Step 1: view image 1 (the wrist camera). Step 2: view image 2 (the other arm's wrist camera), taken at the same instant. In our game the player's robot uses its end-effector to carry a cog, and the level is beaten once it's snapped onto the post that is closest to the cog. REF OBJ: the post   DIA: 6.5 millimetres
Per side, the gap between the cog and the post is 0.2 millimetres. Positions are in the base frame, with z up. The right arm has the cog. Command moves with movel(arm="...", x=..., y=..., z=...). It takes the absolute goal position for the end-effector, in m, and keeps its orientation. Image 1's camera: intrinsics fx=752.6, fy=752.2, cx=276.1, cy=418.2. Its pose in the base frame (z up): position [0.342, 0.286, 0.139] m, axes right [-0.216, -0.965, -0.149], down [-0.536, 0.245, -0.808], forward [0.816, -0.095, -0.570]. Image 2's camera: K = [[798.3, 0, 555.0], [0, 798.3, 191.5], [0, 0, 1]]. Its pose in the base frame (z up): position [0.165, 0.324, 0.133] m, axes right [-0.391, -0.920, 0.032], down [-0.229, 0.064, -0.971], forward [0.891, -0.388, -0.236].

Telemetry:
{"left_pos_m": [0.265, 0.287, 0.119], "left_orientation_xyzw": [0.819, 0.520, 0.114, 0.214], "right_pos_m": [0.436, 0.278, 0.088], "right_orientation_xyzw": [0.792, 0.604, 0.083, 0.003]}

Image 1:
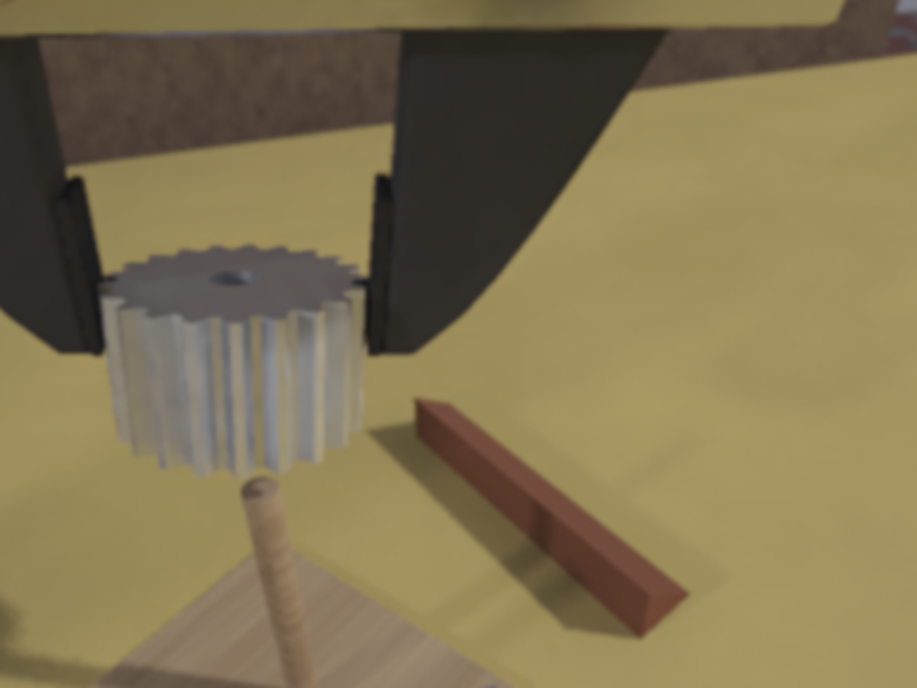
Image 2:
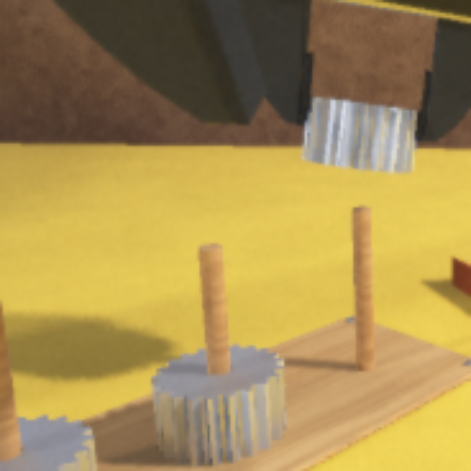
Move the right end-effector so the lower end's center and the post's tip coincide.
movel(arm="right", x=0.436, y=0.277, z=0.073)
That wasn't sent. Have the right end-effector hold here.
movel(arm="right", x=0.436, y=0.278, z=0.088)
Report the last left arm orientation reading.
[0.819, 0.520, 0.114, 0.214]
